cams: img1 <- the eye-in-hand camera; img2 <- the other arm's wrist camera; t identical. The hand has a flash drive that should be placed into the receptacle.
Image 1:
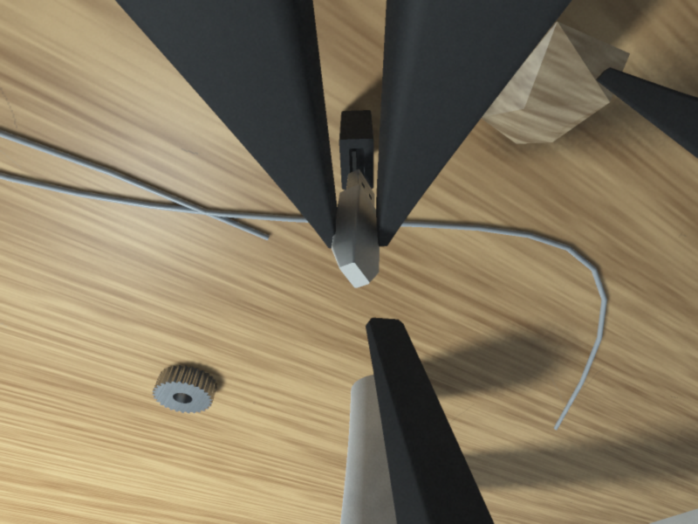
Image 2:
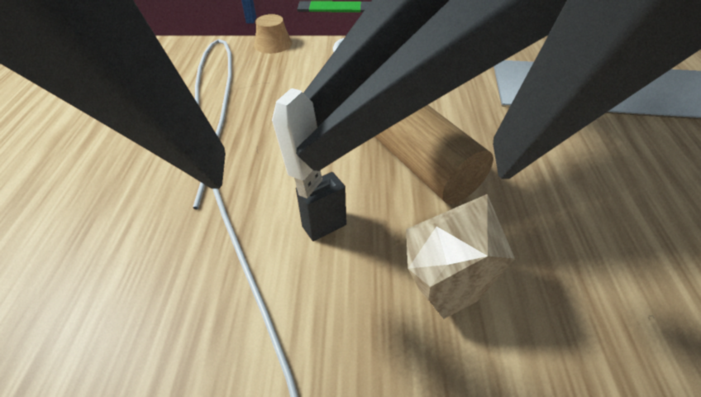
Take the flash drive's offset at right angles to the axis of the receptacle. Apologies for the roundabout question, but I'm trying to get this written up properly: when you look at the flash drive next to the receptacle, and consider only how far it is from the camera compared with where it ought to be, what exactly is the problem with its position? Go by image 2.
It's too close to the camera

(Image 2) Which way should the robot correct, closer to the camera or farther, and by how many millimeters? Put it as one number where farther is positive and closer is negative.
+3.5 mm

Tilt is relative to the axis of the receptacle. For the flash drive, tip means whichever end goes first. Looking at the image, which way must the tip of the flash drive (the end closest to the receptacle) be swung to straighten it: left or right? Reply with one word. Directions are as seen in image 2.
left

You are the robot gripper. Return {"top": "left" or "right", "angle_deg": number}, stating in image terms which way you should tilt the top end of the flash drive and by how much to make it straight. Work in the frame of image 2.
{"top": "right", "angle_deg": 5}

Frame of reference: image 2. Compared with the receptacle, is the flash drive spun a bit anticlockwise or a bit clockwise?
anticlockwise

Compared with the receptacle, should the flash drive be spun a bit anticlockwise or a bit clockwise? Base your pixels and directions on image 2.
clockwise

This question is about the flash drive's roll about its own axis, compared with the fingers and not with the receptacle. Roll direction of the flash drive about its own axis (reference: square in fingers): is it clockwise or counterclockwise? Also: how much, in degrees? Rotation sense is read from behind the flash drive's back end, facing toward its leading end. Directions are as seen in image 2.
Counterclockwise, 27°

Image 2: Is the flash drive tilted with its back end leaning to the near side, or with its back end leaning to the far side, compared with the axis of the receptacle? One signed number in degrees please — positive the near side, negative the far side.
-2

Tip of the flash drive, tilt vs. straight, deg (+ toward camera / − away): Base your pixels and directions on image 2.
2°

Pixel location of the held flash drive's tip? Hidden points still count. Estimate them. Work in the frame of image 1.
[361, 184]

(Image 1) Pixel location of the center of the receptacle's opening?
[357, 165]

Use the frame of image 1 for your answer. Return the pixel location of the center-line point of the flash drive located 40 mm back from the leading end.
[355, 263]

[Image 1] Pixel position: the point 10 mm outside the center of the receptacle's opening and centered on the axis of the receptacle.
[357, 179]

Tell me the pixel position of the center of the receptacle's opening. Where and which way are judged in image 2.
[320, 187]

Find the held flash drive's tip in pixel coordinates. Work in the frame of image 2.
[310, 187]

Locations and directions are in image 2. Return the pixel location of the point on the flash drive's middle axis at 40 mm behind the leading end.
[291, 108]

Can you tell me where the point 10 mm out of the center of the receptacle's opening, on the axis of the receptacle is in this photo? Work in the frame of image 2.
[318, 170]

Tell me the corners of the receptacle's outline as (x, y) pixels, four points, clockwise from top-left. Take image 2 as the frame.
[304, 189], [330, 178], [336, 185], [310, 196]

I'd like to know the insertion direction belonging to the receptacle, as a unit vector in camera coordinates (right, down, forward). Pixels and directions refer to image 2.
[0.01, 0.67, 0.74]

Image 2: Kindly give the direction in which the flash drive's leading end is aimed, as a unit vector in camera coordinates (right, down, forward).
[0.09, 0.68, 0.73]

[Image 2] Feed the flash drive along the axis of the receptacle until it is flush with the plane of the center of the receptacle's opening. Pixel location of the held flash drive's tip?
[311, 194]

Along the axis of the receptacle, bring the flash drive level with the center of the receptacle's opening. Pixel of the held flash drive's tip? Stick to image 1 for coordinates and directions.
[361, 178]
